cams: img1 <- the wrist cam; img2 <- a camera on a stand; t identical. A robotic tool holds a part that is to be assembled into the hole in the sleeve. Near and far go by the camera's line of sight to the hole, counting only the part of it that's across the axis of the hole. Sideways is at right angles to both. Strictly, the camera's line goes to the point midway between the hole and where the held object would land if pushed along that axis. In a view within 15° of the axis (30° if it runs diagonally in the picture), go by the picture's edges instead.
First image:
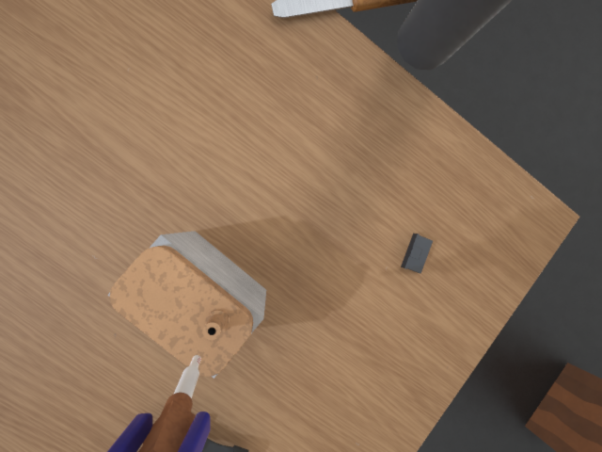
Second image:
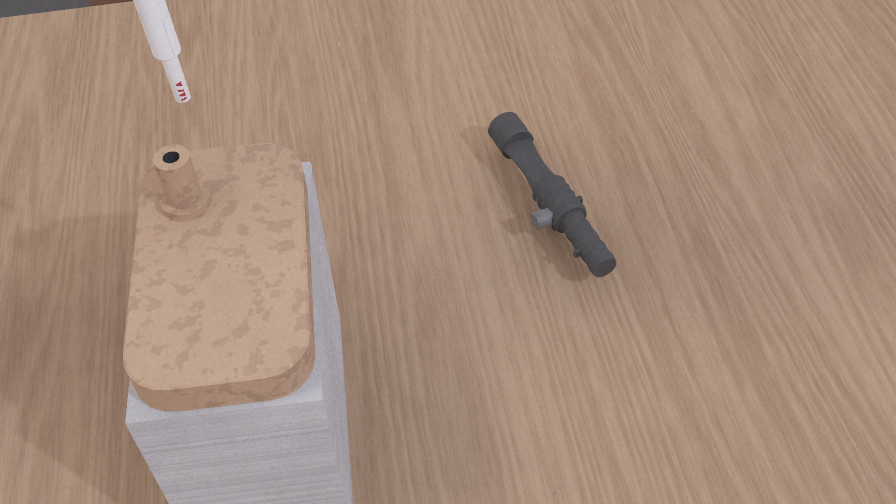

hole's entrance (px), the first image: (211, 331)
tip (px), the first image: (196, 359)
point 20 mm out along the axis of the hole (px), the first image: (203, 346)
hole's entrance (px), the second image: (171, 157)
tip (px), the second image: (183, 98)
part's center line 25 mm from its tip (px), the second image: (153, 12)
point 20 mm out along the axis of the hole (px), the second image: (151, 99)
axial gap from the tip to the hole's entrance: 18 mm
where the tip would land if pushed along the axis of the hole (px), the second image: (199, 150)
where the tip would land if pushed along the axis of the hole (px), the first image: (205, 343)
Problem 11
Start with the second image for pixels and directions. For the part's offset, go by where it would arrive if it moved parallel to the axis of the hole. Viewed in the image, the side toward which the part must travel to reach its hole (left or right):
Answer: Left
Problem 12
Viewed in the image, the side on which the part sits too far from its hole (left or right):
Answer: Right
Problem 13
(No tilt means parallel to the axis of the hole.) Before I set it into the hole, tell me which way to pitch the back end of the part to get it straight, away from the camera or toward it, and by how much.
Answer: Toward the camera by 4°
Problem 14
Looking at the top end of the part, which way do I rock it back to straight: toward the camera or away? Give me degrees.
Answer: Toward the camera, 4°
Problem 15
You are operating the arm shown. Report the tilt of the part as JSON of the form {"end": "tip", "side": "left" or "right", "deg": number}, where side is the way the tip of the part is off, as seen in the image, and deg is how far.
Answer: {"end": "tip", "side": "right", "deg": 2}
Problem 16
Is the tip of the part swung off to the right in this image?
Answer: Yes.
